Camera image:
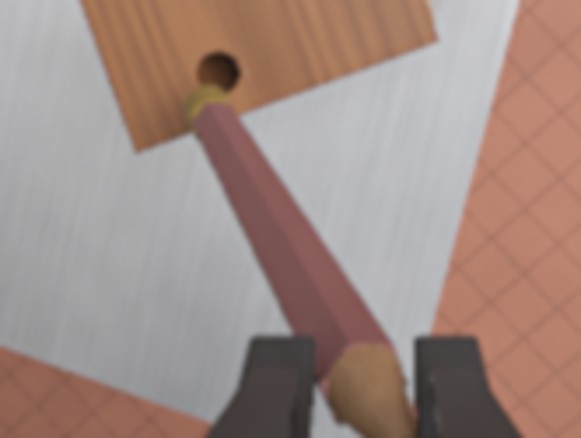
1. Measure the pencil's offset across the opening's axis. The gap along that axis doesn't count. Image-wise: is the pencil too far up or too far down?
Too far down

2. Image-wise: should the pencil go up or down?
Up

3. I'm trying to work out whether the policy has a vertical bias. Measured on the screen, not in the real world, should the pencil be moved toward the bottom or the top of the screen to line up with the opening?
Top

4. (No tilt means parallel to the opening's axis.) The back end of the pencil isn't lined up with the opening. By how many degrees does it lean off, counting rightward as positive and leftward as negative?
+18°

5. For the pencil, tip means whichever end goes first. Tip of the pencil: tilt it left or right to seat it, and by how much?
Right by 18°

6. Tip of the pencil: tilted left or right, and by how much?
Left by 18°
